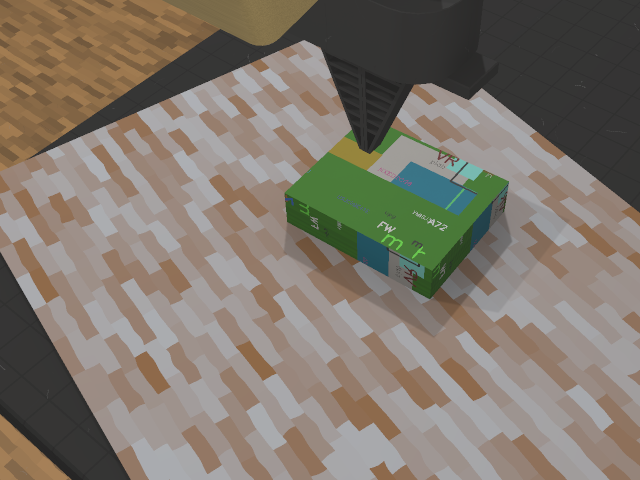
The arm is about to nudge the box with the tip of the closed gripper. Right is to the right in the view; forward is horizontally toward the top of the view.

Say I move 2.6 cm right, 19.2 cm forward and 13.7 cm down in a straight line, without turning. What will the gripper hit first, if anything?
Nothing
